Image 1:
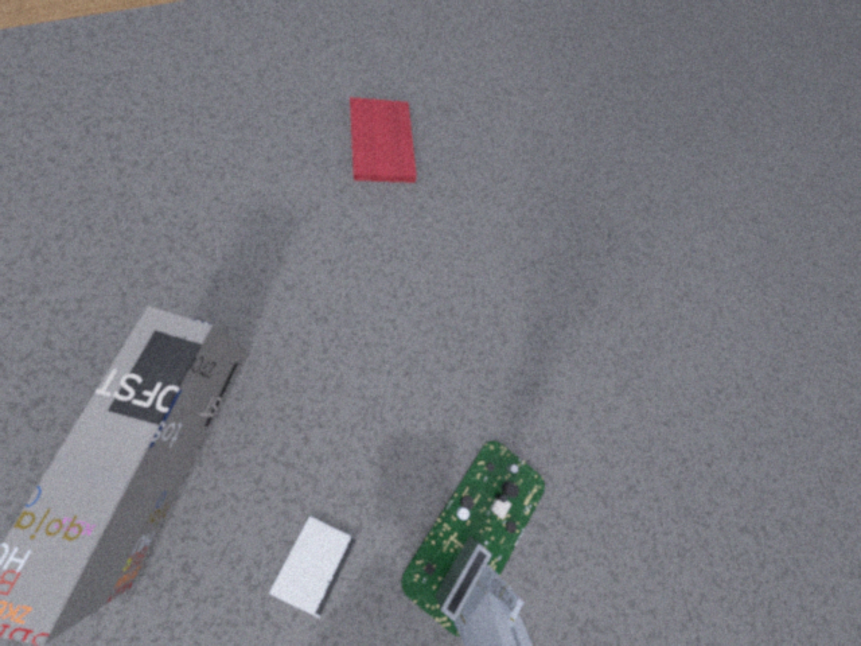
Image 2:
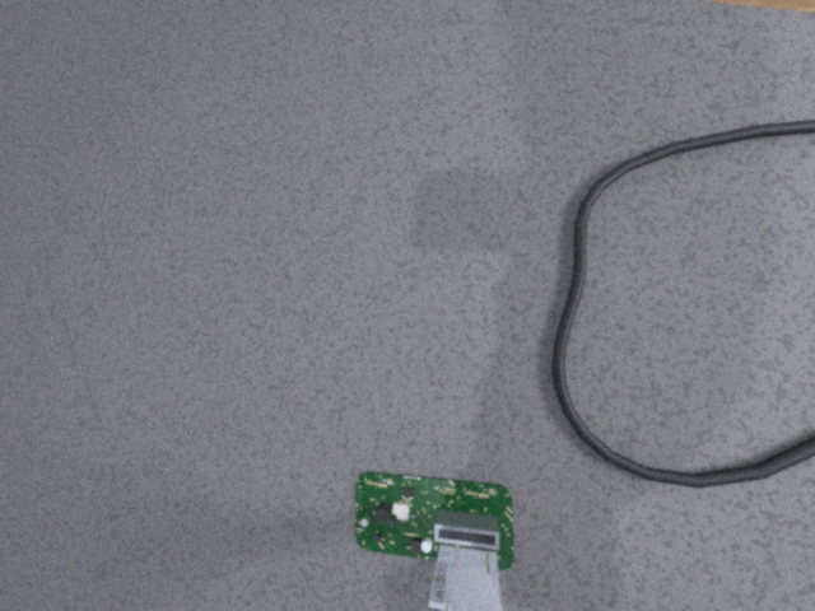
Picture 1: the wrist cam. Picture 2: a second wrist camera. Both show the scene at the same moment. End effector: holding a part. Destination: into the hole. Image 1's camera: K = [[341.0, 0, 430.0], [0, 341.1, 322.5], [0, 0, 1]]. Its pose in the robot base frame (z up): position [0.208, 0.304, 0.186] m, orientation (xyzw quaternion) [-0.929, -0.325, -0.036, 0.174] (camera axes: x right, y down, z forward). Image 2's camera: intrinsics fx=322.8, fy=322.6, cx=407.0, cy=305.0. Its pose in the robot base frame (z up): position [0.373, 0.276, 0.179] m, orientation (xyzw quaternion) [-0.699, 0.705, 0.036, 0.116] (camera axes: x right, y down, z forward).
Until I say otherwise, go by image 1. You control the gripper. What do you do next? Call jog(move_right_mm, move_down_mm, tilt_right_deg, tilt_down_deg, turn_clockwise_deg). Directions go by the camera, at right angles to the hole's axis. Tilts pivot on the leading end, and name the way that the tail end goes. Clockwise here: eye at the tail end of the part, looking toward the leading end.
jog(0.6, -0.8, 0, 0, 0)
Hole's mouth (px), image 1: (467, 581)
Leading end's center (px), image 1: (473, 594)
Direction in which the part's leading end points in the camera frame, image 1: [-0.18, 0.30, 0.94]
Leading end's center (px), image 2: (467, 551)
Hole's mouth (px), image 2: (466, 536)
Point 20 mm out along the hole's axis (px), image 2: (464, 565)
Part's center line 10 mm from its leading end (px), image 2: (466, 566)
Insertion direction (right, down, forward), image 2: [0.21, 0.11, 0.97]
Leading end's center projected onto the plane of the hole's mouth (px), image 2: (468, 537)
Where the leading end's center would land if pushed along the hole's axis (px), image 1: (466, 583)
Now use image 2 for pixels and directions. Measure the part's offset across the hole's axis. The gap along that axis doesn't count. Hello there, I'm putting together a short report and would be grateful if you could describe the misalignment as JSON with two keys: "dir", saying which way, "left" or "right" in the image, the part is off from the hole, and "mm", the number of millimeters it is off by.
{"dir": "right", "mm": 1}
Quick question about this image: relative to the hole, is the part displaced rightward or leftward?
It's displaced rightward.
